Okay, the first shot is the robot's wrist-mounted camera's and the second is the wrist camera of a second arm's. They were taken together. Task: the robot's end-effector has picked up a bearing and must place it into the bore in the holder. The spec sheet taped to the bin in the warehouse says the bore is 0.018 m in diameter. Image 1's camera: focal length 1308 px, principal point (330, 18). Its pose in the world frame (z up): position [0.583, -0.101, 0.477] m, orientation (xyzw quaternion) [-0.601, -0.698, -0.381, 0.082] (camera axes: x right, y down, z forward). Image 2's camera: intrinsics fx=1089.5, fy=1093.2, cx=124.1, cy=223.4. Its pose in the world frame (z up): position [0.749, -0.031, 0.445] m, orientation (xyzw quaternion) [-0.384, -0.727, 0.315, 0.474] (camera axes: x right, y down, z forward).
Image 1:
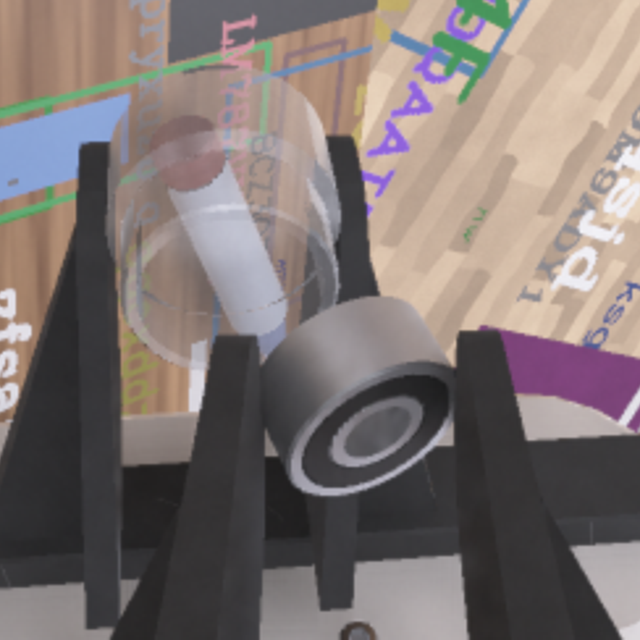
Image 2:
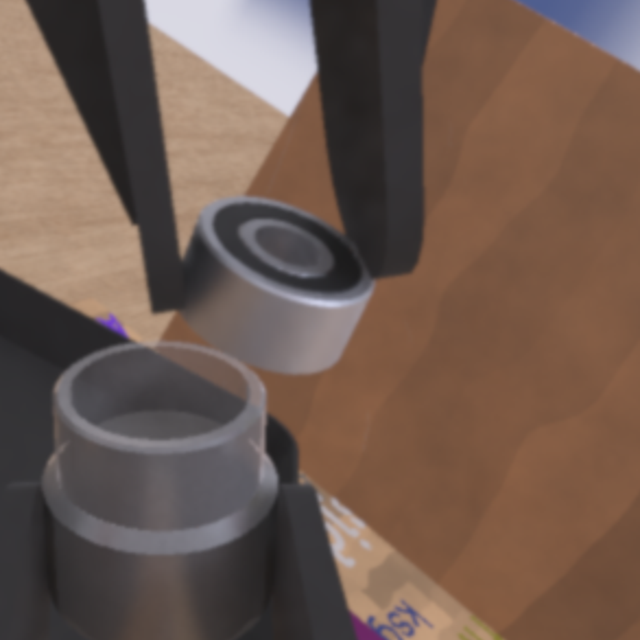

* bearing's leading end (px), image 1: (339, 363)
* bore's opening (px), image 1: (230, 294)
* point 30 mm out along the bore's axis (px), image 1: (255, 560)
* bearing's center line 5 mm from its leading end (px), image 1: (363, 406)
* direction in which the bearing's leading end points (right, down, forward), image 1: [-0.41, -0.57, 0.71]
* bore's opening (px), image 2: (159, 389)
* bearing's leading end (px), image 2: (257, 314)
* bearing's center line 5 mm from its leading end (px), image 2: (276, 271)
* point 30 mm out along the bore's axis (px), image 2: (157, 94)
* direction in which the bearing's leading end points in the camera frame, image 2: [-0.29, 0.83, 0.49]
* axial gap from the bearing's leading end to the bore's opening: 9 mm
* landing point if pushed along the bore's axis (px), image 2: (255, 395)
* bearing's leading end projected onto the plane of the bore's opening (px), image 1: (327, 298)
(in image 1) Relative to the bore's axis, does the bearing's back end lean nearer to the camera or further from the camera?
further
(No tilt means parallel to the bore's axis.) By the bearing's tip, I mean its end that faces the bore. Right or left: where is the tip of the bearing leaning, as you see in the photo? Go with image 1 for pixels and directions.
left
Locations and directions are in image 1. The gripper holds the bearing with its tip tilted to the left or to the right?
The tip is tilted to the left.
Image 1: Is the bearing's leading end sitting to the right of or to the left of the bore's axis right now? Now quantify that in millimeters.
9 mm right
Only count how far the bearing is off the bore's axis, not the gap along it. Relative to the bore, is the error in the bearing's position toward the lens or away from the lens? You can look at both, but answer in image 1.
Away from the lens
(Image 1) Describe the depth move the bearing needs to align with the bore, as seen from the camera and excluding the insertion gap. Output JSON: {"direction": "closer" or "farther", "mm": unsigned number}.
{"direction": "closer", "mm": 2}
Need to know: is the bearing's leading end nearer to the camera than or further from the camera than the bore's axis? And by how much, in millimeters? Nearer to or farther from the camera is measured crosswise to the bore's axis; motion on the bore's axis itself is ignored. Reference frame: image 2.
1 mm nearer
